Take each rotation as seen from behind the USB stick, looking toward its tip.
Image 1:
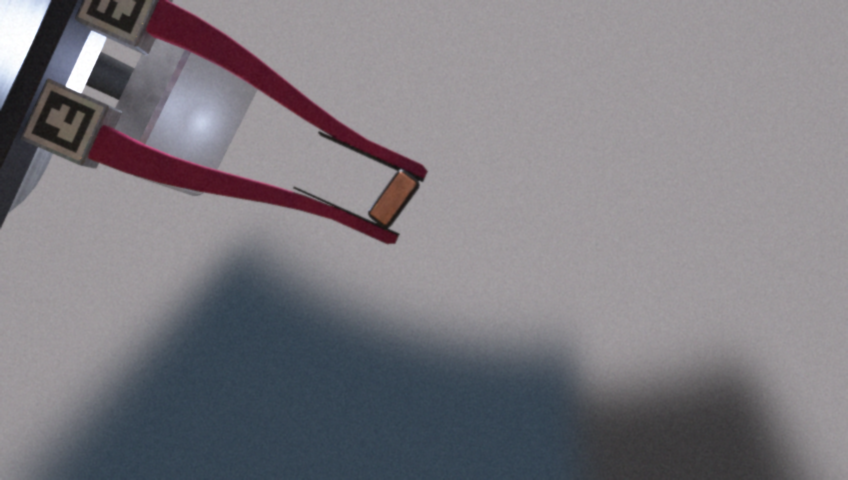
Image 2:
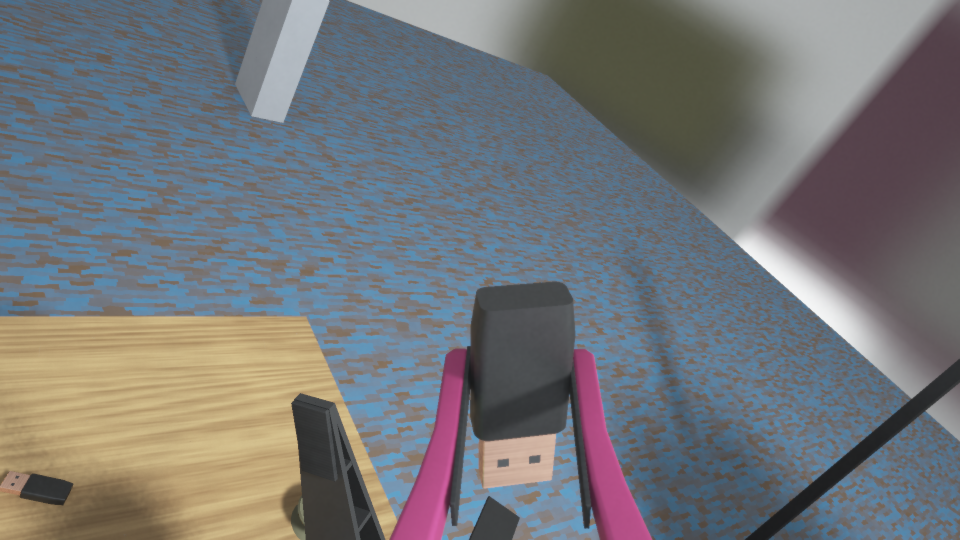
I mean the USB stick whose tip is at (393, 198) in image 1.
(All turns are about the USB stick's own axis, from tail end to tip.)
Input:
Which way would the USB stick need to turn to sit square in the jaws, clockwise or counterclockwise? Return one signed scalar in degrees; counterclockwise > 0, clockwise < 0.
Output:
-12
